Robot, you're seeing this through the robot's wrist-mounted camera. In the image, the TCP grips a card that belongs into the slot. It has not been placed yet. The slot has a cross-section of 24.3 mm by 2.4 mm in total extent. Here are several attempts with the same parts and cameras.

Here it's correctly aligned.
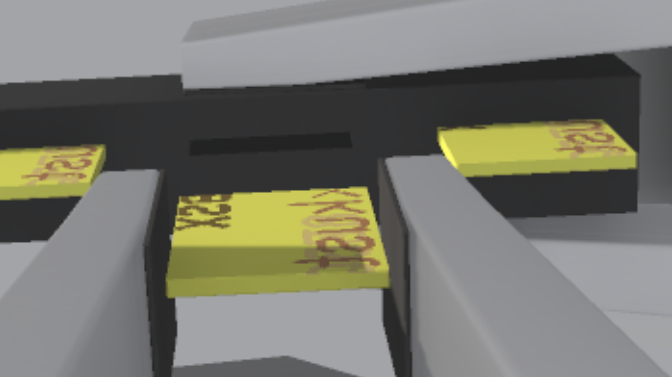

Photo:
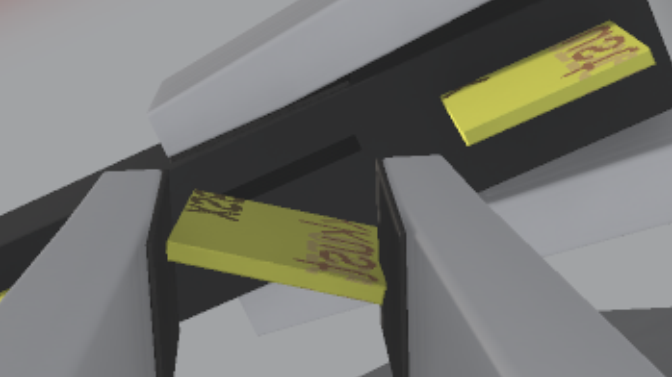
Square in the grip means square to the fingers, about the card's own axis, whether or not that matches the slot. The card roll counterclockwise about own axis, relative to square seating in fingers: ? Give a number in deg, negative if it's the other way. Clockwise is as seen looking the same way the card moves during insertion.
-14

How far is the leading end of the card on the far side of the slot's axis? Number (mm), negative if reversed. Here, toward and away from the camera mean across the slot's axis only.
2

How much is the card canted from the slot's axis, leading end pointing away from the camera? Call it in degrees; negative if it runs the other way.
6

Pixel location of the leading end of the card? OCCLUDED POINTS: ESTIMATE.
[284, 215]

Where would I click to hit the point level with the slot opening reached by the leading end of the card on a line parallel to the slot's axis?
[282, 191]

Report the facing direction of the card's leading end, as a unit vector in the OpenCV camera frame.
[0.08, -0.18, 0.98]

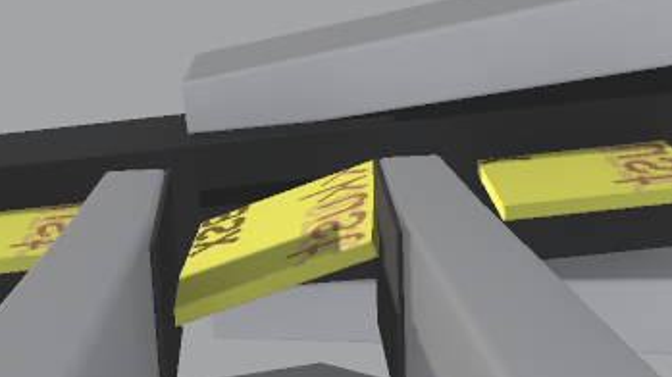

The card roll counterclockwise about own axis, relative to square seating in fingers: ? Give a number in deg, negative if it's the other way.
19

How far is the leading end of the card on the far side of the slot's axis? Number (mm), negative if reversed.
0

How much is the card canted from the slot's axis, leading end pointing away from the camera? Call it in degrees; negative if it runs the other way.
0

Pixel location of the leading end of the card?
[290, 197]

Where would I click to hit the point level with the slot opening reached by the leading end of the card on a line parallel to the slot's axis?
[290, 189]

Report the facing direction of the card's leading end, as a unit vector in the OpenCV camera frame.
[0.12, -0.29, 0.95]

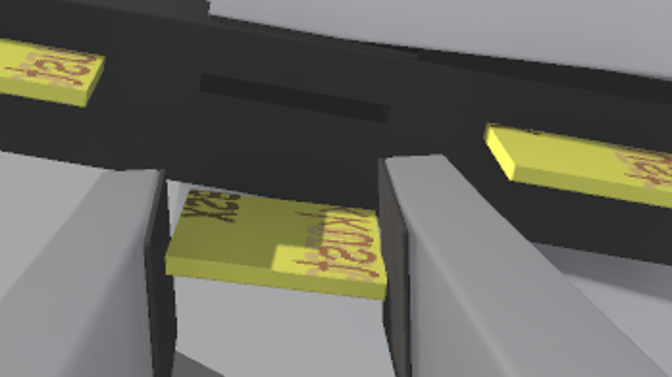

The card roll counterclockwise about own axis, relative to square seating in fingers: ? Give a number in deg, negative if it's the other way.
-9

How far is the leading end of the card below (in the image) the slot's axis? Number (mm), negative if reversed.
14

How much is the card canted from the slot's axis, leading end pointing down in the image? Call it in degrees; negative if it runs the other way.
3

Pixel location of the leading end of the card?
[281, 207]

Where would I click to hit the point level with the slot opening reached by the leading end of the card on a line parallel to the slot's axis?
[281, 205]

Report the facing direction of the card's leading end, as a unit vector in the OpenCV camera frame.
[0.07, -0.23, 0.97]

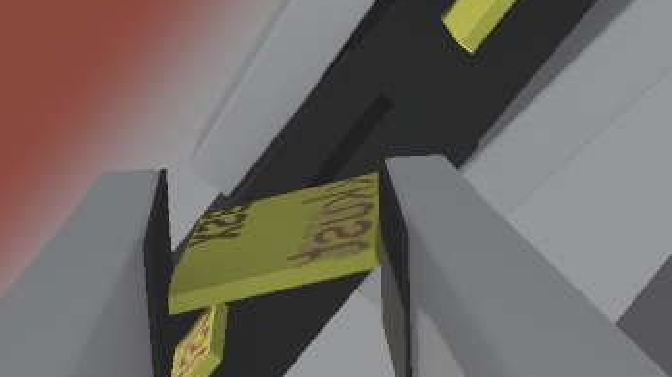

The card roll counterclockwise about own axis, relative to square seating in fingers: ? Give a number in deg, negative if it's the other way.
13

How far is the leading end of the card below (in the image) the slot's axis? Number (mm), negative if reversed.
2

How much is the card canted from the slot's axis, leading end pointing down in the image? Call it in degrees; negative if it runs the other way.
-1

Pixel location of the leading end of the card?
[294, 199]

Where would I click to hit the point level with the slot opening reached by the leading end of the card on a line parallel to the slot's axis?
[293, 178]

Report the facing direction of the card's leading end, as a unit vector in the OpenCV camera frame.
[0.14, -0.28, 0.95]

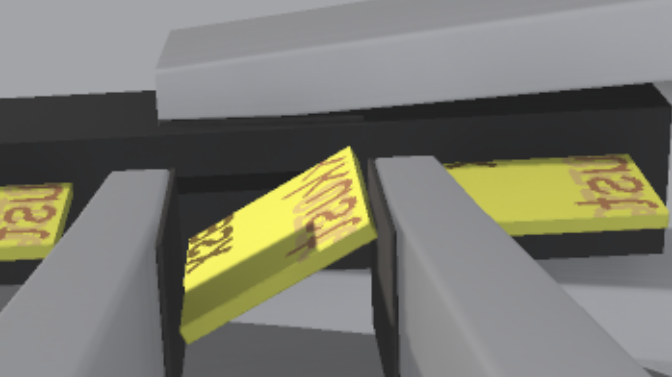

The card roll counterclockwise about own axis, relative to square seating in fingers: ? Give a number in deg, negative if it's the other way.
28

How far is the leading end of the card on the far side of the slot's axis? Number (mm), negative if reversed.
0

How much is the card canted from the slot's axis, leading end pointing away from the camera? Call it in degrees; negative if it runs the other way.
6

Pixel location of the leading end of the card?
[272, 199]

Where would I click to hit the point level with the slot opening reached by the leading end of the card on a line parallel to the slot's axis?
[272, 183]

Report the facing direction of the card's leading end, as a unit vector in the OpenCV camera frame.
[0.03, -0.29, 0.96]

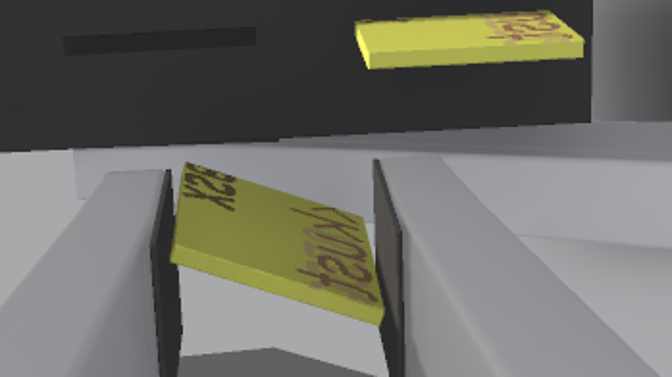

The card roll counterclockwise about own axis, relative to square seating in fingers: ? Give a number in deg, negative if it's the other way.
-21

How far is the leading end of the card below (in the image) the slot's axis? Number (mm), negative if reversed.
20

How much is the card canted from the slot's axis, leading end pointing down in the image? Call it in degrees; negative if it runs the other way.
-1

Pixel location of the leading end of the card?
[272, 196]

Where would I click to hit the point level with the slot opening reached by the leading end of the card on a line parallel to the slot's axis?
[272, 194]

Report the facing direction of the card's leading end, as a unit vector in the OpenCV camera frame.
[0.02, -0.30, 0.95]

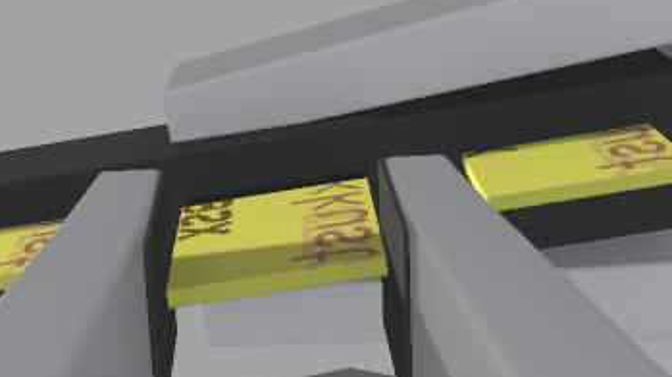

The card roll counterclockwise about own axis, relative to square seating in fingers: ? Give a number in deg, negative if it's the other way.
7

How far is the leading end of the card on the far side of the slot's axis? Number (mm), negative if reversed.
0

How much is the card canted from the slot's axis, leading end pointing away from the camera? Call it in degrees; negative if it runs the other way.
0

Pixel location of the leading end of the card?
[275, 200]

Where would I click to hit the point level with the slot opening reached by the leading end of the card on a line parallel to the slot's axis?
[275, 193]

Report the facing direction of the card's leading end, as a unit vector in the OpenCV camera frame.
[0.04, -0.28, 0.96]
